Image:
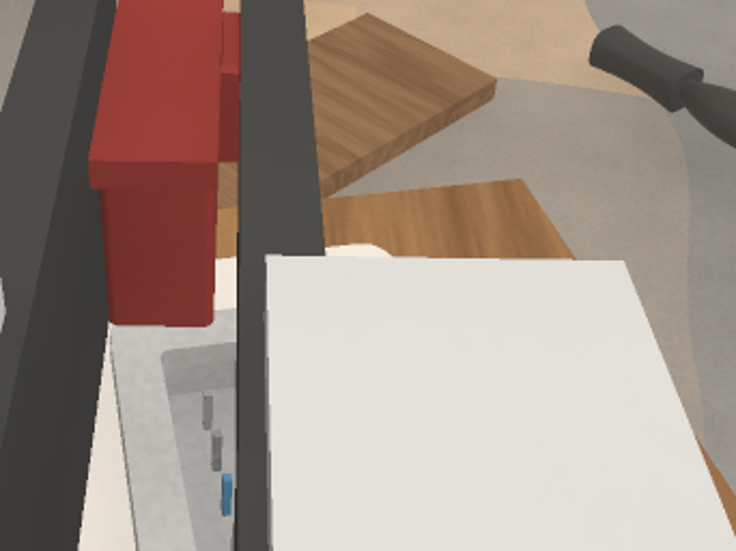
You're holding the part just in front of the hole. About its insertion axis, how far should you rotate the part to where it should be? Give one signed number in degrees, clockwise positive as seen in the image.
-12°

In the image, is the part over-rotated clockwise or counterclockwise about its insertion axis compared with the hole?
clockwise

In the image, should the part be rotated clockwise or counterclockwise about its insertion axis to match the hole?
counterclockwise

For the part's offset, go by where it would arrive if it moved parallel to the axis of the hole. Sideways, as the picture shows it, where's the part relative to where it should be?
Too far left

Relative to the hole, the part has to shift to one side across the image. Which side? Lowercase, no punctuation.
right

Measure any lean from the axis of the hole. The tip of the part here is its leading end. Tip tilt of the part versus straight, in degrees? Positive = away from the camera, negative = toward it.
+2°

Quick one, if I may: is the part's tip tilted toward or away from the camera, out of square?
Away

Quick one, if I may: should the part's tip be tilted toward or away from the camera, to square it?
Toward

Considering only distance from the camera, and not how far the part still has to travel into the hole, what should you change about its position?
Move it closer to the camera
